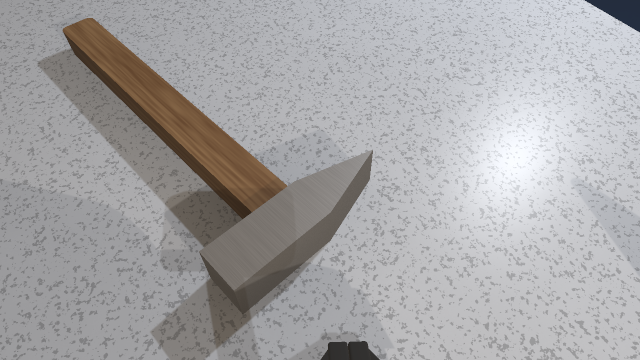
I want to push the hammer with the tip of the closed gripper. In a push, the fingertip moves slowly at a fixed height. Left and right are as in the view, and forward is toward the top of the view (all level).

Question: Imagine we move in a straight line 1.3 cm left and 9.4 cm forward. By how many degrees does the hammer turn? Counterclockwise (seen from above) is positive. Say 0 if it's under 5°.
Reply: 27

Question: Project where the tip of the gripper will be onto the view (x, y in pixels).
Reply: (317, 178)

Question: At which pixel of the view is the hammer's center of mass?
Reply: (268, 211)

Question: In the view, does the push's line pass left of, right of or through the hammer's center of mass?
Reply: Right of it
